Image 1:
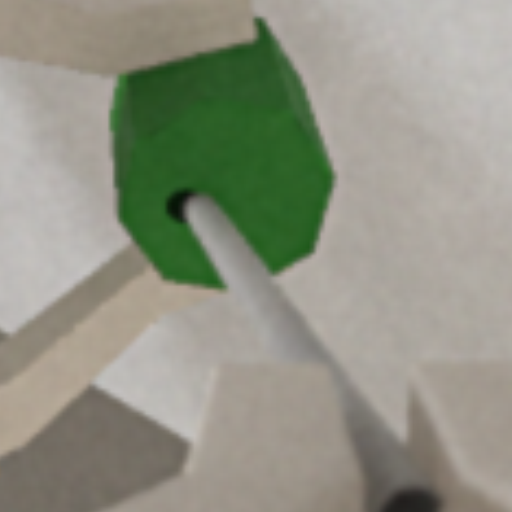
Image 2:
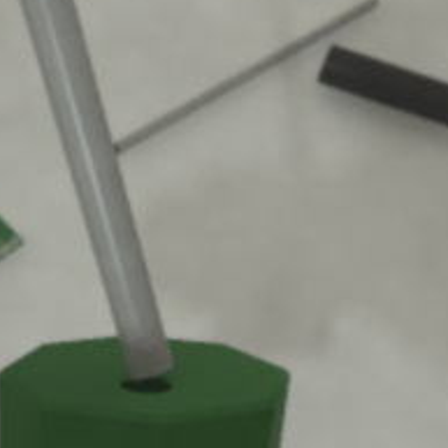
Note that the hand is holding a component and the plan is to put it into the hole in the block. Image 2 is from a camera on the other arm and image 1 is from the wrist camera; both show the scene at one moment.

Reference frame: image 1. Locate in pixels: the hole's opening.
(184,206)

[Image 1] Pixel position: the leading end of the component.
(201,210)

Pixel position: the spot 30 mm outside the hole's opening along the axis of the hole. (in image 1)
(199,301)

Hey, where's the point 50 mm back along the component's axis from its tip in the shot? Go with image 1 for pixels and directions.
(237,263)

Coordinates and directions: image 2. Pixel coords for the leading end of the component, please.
(151,371)

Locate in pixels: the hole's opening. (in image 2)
(146,385)

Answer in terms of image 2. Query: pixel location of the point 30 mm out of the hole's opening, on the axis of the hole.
(165,78)

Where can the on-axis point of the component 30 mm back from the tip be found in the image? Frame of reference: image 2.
(71,88)

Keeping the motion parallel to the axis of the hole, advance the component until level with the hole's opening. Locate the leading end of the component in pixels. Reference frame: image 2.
(151,379)

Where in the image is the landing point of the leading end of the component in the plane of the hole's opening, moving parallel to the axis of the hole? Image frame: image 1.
(200,207)

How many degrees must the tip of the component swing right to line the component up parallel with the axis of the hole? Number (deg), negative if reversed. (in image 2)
-18.9

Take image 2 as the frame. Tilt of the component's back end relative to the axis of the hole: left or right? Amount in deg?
left, 18.9 degrees

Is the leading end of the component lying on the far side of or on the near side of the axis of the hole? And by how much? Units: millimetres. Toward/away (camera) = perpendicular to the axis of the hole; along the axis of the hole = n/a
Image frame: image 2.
far side, 3 mm

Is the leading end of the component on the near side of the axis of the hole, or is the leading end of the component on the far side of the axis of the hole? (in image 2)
far side

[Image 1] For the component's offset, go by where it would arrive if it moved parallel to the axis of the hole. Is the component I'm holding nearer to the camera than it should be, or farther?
It's farther than it should be.
